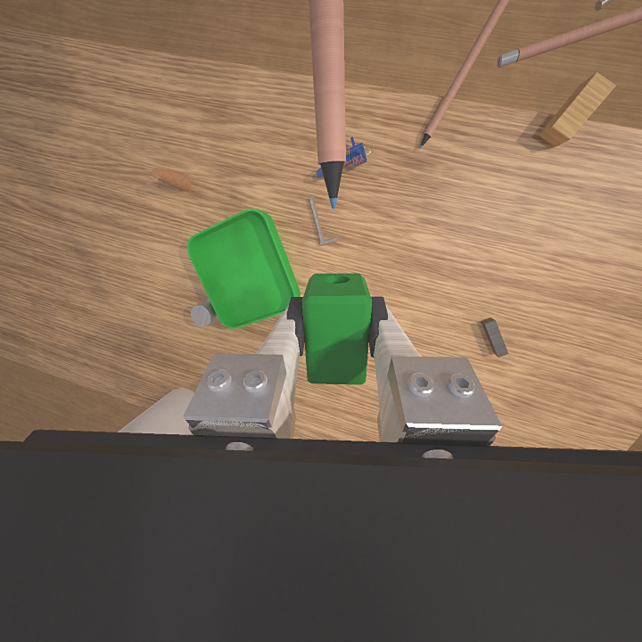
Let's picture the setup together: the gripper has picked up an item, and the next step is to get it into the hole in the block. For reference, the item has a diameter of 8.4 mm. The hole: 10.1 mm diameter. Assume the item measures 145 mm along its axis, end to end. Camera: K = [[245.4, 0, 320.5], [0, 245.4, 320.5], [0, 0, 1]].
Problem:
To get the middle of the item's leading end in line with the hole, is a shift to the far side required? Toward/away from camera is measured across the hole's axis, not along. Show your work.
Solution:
Leading end at (333, 209), hole at (336, 279)
Gap along the axis ≈ 24.8 mm
Pushed straight in, it lands at (333, 282)
Its miss has a component of 3.6 px to the near side
Scale that way ≈ 0.82 px/mm
Offset = 3.6 / 0.82 = 4.4 mm
Final answer: yes
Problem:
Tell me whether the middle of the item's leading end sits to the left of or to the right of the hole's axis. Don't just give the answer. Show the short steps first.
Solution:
Leading end at (333, 209), hole at (336, 279)
Gap along the axis ≈ 24.8 mm
Pushed straight in, it lands at (333, 282)
Its miss has a component of 2.9 px left
Scale that way ≈ 2.65 px/mm
Offset = 2.9 / 2.65 = 1.1 mm
Final answer: left
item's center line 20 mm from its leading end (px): (330, 132)
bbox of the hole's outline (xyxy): [323, 275, 349, 283]
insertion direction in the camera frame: [0.02, 0.89, 0.46]
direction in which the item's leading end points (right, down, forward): [0.06, 0.89, 0.44]
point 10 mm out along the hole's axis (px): (336, 252)
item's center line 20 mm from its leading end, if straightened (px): (333, 132)
